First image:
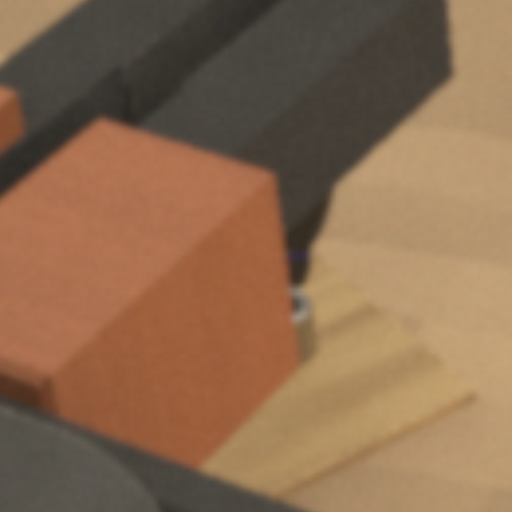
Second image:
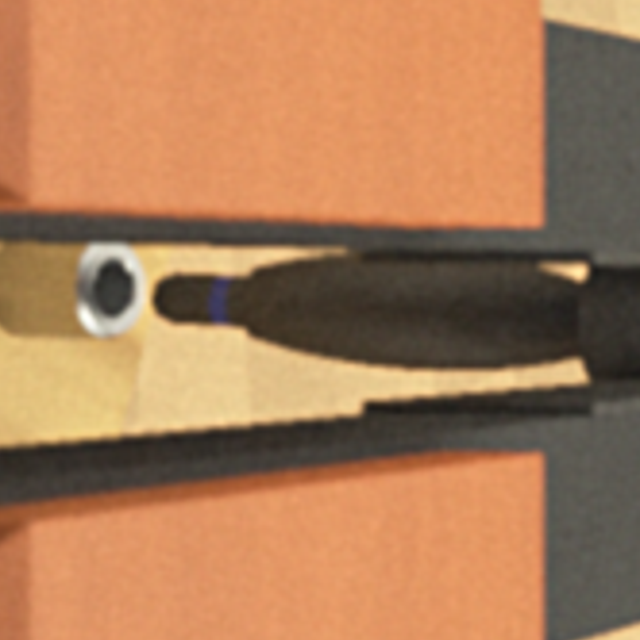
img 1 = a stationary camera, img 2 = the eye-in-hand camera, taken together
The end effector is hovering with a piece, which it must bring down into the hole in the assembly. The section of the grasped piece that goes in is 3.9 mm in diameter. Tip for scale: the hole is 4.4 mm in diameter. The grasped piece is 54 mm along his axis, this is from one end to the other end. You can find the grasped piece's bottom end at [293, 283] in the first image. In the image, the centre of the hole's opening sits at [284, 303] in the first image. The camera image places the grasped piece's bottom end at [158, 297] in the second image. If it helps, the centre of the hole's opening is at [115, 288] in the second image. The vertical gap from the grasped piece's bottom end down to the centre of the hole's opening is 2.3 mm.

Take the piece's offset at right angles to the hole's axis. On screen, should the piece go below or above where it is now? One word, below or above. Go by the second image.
above
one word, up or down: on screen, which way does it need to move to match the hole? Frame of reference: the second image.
up
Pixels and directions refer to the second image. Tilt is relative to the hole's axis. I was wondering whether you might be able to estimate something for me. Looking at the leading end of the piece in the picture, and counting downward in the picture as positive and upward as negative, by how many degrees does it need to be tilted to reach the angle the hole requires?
+3°
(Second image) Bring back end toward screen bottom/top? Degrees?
Toward screen top, 3°
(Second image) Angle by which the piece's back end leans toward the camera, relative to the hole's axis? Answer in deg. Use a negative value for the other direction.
-15
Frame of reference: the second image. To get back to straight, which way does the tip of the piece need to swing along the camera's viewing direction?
Away from the camera
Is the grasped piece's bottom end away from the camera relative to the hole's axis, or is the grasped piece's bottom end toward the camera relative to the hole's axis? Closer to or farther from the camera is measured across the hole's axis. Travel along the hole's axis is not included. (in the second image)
away
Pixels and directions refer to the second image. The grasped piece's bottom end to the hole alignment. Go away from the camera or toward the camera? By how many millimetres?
toward, 1.7 mm
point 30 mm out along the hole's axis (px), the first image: [257, 112]
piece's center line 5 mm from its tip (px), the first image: [297, 249]
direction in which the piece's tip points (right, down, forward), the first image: [-0.13, 0.90, 0.42]
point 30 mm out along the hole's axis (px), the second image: [496, 288]
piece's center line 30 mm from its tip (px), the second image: [581, 319]
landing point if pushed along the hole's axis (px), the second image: [131, 297]
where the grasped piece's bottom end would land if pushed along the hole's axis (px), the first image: [295, 297]
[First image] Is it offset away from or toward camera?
Away
